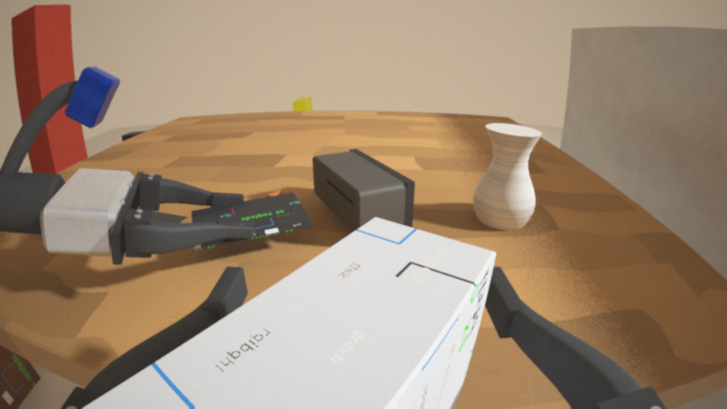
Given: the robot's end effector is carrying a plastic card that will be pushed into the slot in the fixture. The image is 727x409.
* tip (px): (302, 207)
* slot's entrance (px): (338, 191)
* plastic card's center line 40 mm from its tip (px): (252, 217)
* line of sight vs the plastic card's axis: 76 degrees
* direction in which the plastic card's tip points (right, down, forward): [0.90, -0.18, 0.40]
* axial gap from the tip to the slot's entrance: 0.0298 m
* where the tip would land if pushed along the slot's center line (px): (338, 201)
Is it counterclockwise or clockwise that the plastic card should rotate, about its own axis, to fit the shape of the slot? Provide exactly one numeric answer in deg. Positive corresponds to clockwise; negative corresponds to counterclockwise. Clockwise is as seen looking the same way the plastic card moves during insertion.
-6
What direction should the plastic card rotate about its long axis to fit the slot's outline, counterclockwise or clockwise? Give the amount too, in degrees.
counterclockwise, 6 degrees
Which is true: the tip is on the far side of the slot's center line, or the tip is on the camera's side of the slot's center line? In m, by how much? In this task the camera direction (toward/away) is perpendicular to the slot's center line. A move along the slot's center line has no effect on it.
Can't tell exactly from this view: probably between 0.0010 m to the camera's side and 0.0100 m to the far side. I'd look again from closer, or from another side.
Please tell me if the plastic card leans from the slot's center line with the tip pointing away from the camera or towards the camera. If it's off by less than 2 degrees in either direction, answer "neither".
neither
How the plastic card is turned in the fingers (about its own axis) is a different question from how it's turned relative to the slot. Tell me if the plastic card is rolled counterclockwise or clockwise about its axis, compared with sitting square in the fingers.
clockwise
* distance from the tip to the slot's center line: 0.0083 m
